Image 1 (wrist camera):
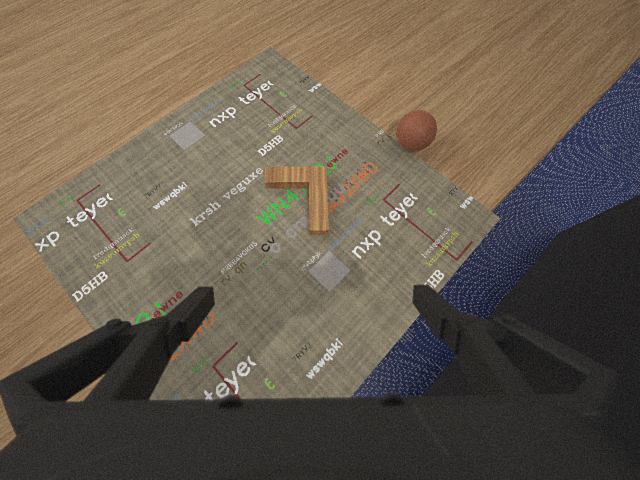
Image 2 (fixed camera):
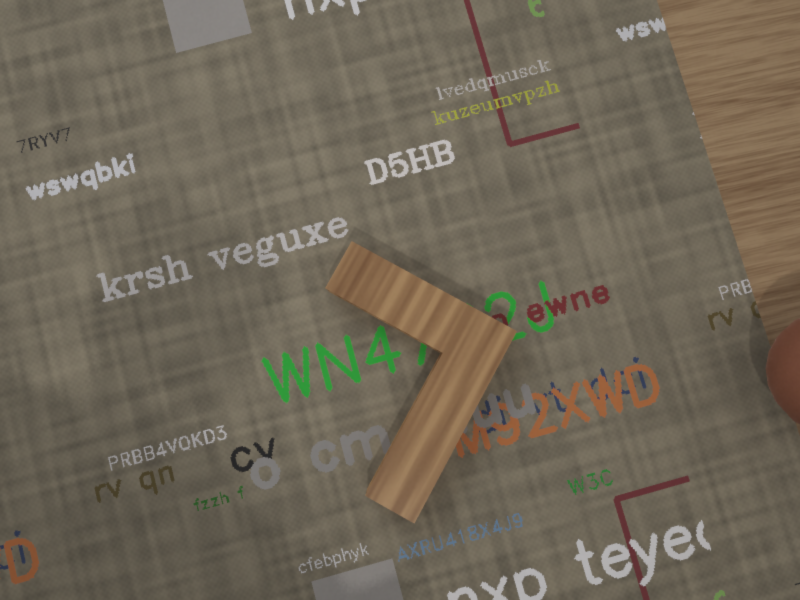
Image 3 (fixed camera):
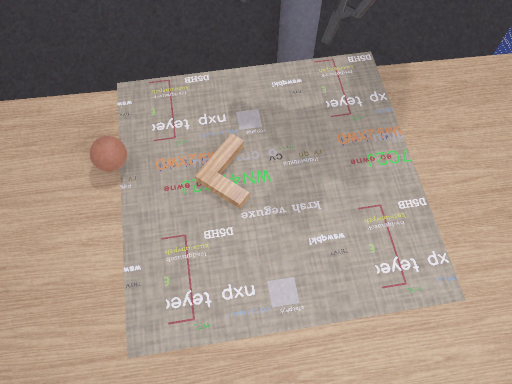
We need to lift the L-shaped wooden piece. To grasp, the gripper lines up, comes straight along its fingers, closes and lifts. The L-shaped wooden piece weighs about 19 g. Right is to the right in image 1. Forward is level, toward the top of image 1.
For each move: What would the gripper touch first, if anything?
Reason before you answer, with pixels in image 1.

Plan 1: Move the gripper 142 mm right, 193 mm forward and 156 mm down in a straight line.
Path of the gripper's tip: [314, 294] to [430, 160]
Height above the table: 138 mm to -18 mm
After 248 mm, a finger hits the table at [374, 172].
Answer: The table
